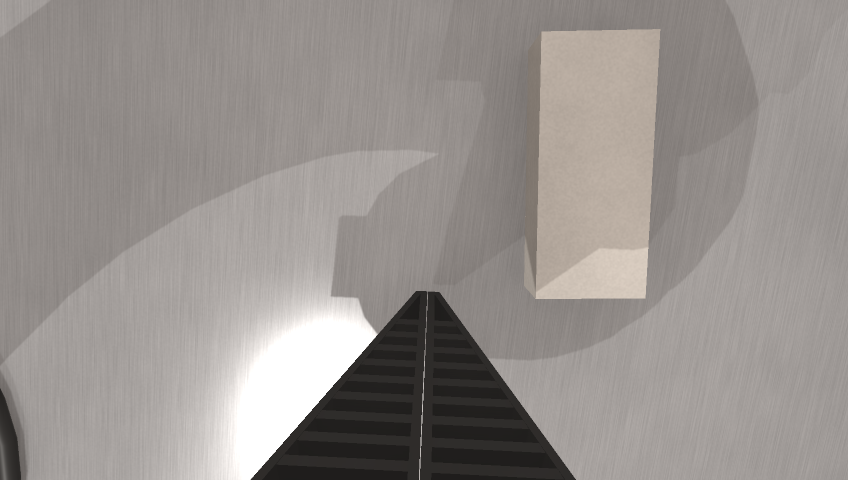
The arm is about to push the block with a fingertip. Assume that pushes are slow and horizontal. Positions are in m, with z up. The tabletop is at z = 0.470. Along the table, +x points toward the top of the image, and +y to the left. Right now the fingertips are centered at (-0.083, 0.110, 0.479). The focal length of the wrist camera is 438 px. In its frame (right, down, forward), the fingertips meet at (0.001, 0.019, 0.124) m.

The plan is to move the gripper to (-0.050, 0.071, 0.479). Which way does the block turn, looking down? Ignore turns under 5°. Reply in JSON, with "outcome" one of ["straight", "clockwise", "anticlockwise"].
{"outcome": "anticlockwise"}
